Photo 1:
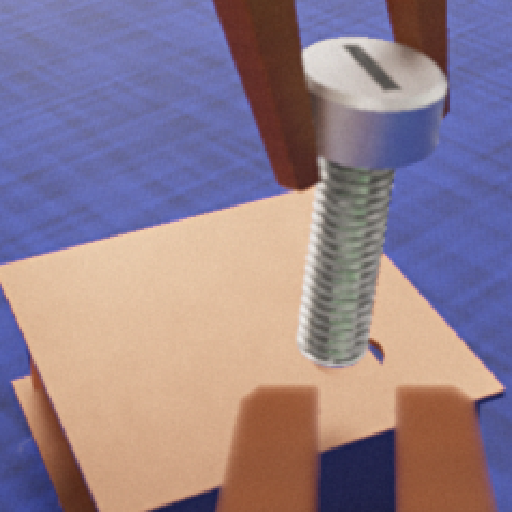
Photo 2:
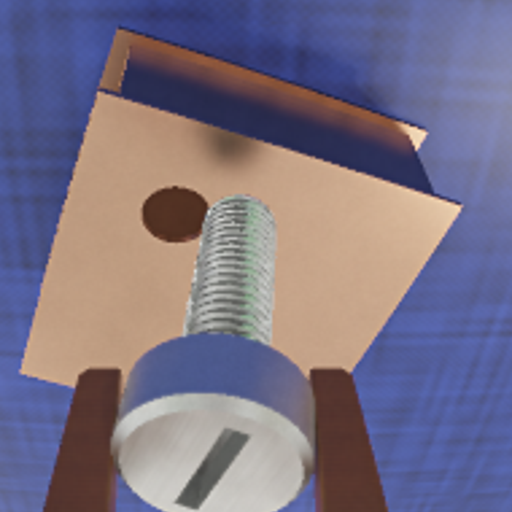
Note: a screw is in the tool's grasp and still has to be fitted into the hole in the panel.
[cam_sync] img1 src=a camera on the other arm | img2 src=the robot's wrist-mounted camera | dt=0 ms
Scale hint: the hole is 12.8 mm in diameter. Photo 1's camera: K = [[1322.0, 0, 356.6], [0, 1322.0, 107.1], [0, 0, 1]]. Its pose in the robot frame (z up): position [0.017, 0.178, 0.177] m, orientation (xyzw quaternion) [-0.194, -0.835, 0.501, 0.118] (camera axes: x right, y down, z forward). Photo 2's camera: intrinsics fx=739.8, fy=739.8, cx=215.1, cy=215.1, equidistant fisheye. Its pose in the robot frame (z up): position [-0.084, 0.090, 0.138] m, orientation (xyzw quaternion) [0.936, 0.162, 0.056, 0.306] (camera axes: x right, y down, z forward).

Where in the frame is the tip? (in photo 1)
(331, 346)
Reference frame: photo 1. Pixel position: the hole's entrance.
(348, 355)
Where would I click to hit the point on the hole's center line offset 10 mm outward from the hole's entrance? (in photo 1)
(348, 308)
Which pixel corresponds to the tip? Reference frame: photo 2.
(240, 223)
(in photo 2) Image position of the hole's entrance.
(176, 215)
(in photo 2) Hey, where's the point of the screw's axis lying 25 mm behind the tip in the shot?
(228, 323)
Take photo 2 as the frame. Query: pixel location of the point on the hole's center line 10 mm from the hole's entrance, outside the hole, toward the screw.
(173, 250)
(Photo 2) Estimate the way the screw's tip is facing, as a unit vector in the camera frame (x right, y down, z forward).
[0.09, -0.53, 0.84]
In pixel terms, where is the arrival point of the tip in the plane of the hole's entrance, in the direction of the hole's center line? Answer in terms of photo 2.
(238, 182)
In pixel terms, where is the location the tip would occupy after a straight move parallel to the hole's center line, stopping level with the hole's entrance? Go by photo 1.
(332, 404)
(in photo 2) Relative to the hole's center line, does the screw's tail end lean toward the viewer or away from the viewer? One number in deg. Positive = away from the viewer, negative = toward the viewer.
-4
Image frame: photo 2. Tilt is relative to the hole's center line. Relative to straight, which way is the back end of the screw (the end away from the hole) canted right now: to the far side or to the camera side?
Camera side
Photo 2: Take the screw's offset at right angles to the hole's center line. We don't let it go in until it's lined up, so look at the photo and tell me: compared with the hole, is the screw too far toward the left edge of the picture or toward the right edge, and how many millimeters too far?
Toward the right edge, 11.1 mm
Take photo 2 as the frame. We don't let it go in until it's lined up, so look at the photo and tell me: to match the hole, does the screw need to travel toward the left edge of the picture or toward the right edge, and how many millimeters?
Toward the left edge, 11.1 mm
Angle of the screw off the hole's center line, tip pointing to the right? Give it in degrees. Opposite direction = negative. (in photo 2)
6
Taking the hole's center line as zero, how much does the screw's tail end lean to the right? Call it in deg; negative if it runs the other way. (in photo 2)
-6
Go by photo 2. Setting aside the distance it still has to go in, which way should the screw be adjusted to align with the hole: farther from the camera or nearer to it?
Farther
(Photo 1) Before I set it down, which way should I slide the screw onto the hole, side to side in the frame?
Right
